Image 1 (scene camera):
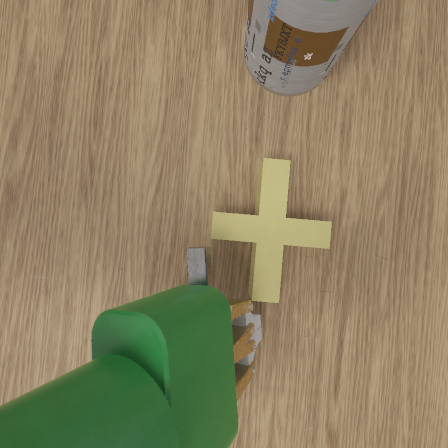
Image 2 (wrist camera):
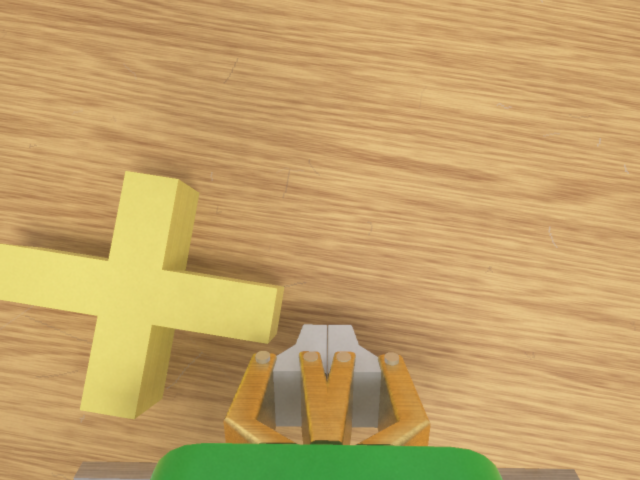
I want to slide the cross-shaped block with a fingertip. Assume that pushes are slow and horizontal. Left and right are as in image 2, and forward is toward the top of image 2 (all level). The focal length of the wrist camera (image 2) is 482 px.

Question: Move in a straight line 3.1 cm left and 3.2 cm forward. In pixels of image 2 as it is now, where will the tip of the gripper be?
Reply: (244, 264)

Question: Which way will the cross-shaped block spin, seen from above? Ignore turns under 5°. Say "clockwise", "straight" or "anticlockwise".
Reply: anticlockwise

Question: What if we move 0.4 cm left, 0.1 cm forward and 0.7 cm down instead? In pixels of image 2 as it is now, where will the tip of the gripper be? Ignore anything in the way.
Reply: (315, 346)
